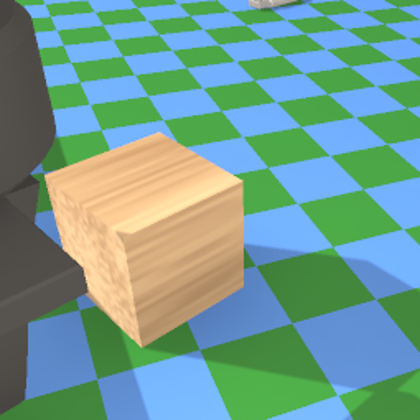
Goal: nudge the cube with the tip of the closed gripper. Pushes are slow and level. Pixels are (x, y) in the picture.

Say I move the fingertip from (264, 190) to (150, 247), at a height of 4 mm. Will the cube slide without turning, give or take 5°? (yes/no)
no
